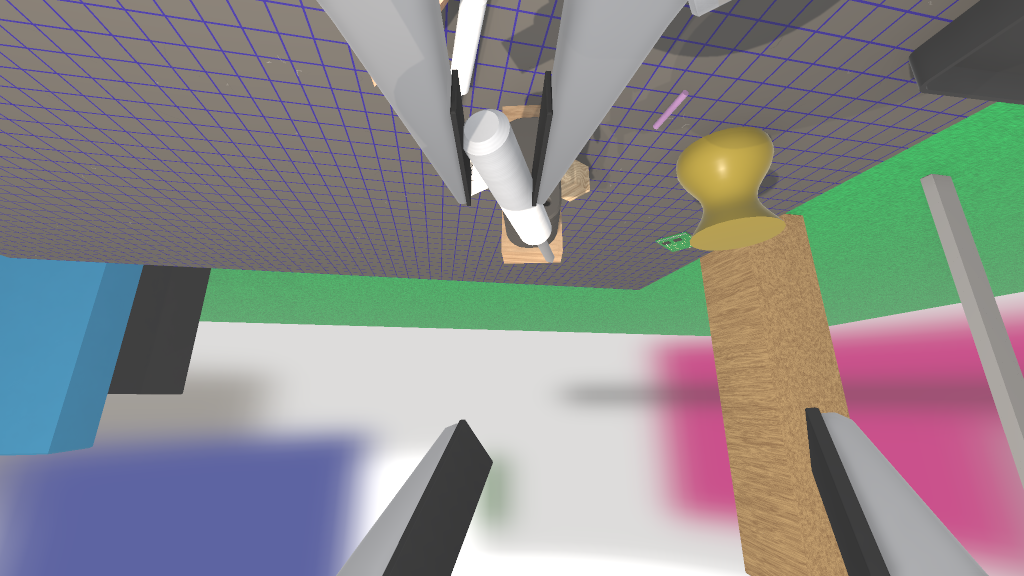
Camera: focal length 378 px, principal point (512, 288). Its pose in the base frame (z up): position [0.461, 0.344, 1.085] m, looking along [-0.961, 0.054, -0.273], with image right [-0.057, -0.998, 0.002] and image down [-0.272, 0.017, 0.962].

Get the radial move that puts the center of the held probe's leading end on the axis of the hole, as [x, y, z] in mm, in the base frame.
[0.0, 1.6, -36.5]
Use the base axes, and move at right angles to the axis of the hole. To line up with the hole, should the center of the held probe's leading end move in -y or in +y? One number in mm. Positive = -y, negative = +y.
-1.6
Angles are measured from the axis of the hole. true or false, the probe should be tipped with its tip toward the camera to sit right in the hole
true
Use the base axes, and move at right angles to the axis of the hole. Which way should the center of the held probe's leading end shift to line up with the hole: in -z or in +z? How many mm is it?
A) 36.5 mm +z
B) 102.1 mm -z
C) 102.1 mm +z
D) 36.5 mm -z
D
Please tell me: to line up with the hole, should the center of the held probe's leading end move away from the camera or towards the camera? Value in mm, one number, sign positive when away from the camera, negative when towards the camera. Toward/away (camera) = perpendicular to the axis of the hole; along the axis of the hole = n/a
36.1
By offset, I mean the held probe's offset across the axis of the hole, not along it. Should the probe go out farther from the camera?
Yes
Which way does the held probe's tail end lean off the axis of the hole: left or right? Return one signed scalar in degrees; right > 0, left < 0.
-12.1
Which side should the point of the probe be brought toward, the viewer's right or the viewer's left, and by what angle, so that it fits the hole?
The viewer's left, 12.1°
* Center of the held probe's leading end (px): (552, 262)
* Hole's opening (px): (546, 201)
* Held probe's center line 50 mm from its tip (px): (527, 215)
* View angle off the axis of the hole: 28.7°
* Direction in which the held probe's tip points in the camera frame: [0.27, 0.26, 0.93]
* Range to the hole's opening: 20.1 cm
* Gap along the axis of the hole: 9.2 mm
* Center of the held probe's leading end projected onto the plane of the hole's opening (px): (551, 268)
